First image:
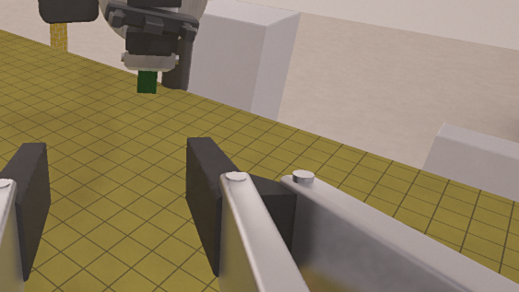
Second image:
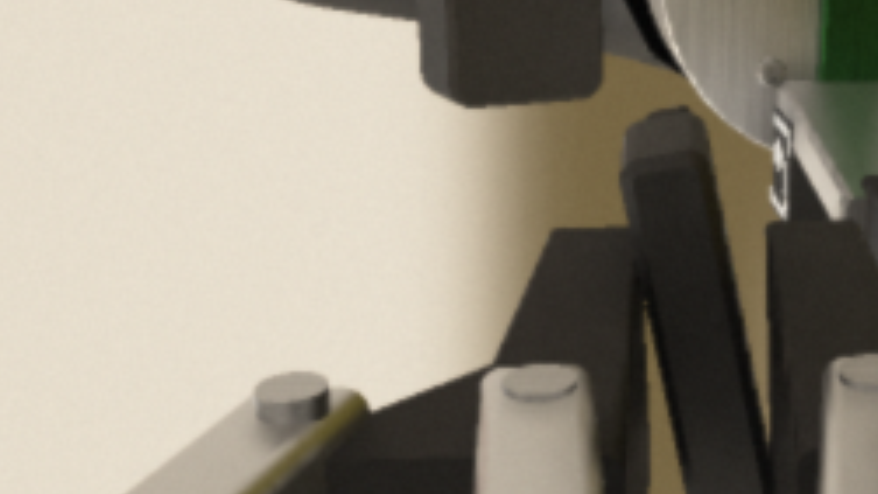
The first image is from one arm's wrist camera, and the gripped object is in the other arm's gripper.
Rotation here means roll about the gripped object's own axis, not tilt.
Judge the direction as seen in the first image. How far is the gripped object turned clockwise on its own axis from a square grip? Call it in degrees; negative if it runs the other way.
9

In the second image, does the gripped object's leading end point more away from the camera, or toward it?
away

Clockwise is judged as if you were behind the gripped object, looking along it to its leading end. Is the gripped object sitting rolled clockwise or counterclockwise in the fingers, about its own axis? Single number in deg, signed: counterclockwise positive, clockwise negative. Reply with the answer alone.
9

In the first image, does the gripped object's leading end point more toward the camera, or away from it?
toward

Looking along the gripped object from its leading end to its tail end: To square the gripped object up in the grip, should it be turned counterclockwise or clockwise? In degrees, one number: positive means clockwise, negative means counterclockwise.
-9
